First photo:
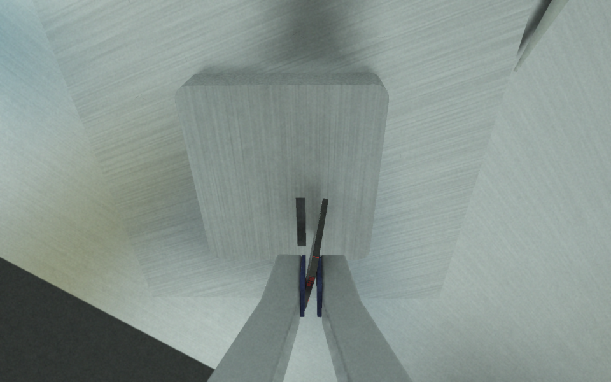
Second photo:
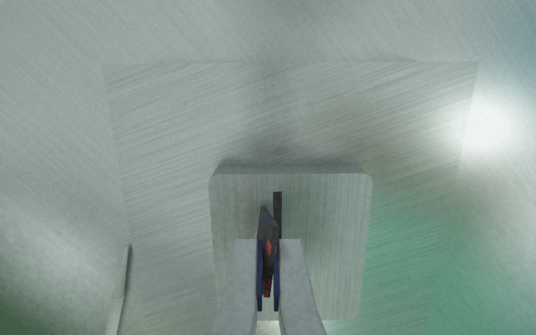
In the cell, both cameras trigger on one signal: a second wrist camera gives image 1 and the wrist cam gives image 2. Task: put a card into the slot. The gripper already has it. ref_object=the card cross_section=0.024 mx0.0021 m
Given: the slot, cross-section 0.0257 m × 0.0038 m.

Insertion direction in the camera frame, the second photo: [0.00, -0.31, 0.95]
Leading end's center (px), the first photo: (320, 217)
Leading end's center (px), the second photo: (259, 233)
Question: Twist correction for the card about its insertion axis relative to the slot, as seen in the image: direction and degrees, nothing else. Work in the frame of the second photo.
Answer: counterclockwise 9°
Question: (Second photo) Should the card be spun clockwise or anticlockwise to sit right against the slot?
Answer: anticlockwise
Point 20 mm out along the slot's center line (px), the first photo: (299, 258)
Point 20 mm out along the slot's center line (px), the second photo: (279, 243)
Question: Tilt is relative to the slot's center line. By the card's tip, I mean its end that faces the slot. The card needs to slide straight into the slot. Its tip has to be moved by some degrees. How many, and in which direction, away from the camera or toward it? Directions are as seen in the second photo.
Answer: 13 degrees, toward the camera.
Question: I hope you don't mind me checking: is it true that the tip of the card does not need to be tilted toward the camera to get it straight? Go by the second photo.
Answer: No
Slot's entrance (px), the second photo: (277, 218)
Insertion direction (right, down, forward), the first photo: [0.02, -0.56, 0.83]
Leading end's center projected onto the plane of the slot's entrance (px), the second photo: (259, 229)
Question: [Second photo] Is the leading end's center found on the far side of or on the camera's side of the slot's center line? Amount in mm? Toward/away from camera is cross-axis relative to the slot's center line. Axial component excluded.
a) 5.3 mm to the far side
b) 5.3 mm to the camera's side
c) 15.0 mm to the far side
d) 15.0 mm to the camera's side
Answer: a
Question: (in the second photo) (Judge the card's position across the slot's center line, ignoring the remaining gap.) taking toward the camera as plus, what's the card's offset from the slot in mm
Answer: -5.3 mm
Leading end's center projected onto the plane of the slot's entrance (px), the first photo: (320, 213)
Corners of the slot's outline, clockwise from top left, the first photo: (295, 197), (305, 197), (306, 246), (297, 246)
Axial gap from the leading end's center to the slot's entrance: 3.1 mm
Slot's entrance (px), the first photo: (301, 223)
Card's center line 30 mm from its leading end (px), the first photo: (308, 288)
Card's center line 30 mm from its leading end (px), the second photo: (270, 260)
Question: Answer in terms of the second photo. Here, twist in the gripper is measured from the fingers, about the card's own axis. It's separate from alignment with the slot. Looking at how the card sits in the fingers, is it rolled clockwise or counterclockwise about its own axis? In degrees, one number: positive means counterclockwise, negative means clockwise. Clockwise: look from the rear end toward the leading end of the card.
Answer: -7
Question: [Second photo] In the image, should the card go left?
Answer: No
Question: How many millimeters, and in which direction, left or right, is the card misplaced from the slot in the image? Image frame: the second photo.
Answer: 7.8 mm, left
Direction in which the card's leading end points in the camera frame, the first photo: [0.17, -0.73, 0.67]
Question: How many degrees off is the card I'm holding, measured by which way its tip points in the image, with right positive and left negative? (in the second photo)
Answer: -9°
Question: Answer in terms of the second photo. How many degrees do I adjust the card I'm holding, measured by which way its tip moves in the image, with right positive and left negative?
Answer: 9°
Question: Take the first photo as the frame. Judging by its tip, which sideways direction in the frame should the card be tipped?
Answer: Left
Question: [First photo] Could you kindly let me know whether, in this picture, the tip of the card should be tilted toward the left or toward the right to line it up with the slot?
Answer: The tip should be tilted toward the left.
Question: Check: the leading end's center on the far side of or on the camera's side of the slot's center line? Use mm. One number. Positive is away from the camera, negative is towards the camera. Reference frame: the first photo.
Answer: -5.3
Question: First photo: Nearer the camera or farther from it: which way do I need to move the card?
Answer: Farther from it.
